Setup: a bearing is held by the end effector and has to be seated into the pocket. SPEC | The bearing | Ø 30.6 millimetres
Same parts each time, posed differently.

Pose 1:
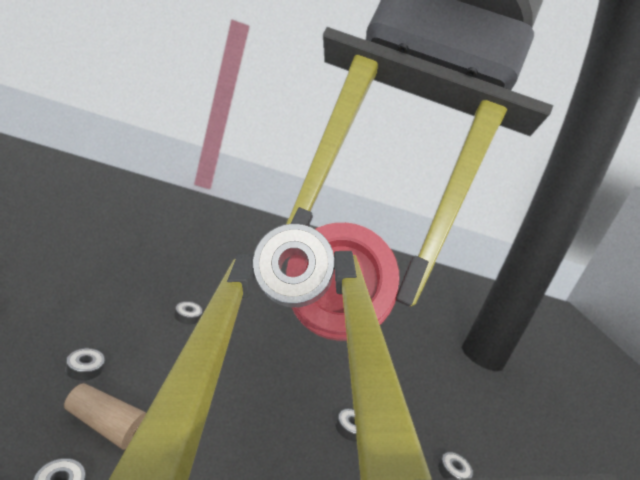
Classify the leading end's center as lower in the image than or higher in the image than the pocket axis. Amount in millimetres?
Higher, 0.1 mm

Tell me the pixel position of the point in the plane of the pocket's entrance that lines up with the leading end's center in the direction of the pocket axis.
(297, 274)

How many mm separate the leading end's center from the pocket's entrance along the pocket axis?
Unclear from nearly end-on: probably 5 to 24 mm. A look from the side would settle it.

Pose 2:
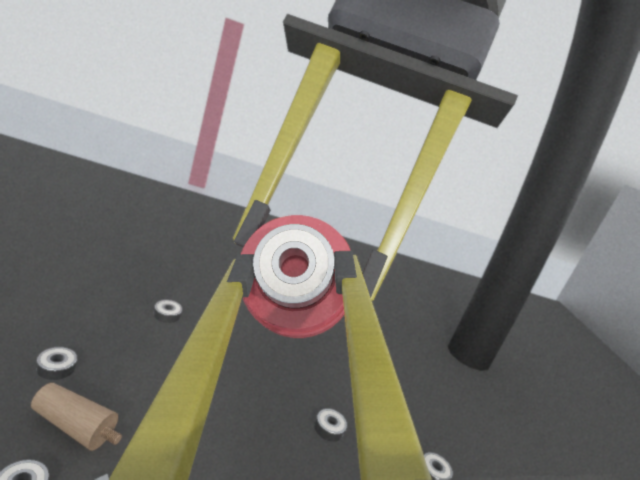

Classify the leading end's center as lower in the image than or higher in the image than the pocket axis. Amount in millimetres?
Lower, 0.4 mm

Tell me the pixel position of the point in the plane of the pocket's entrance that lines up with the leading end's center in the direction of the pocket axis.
(295, 270)

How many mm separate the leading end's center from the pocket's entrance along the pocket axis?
Unclear from nearly end-on: probably 0 to 16 mm. A look from the side would settle it.

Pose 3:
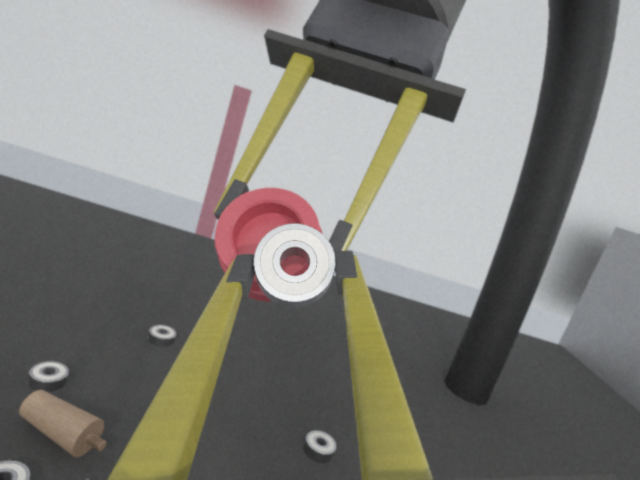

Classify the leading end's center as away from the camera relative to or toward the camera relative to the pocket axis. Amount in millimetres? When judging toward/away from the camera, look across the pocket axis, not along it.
Toward, 25.7 mm

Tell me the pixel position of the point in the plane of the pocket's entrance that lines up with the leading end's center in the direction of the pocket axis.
(296, 280)

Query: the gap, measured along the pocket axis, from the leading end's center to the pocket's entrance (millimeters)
12.2 mm
